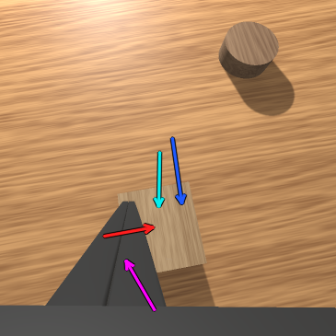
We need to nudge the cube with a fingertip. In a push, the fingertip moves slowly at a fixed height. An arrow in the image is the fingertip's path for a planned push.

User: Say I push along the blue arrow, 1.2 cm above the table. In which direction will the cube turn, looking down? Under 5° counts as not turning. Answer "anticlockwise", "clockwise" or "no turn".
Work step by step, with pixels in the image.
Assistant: The push goes from (172, 138) to (181, 203).
In the image, it goes mostly down.
The center of mass is at (158, 225).
The push's line passes right of the center of mass.
Pushing down, right of the center of mass, turns it clockwise.
Answer: clockwise
